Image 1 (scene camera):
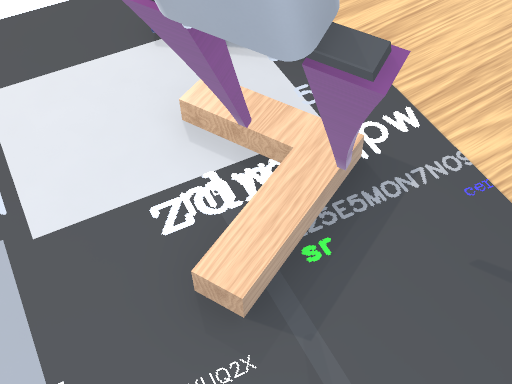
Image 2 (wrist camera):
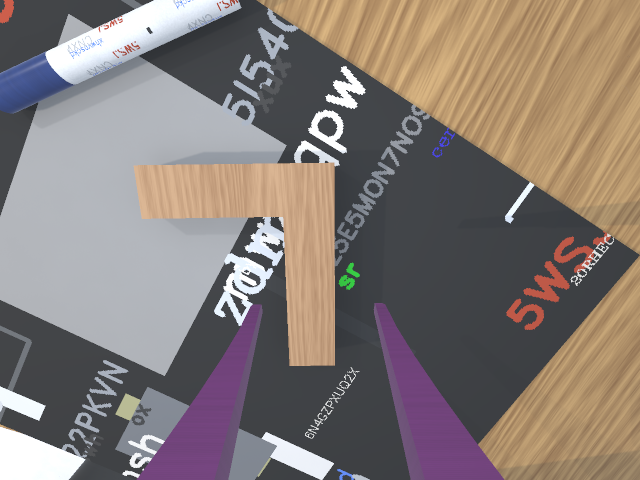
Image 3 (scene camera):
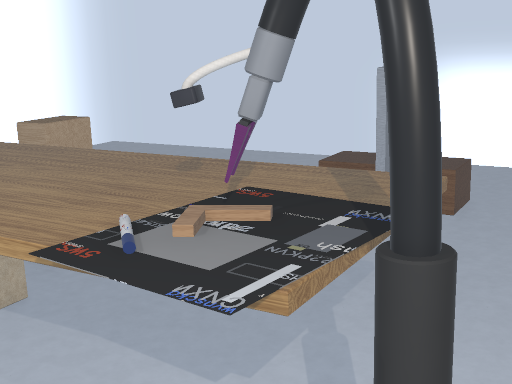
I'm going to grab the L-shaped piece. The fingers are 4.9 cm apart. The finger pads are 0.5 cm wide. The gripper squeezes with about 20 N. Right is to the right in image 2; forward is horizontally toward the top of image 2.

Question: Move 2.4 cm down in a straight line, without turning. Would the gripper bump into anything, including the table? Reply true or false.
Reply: false
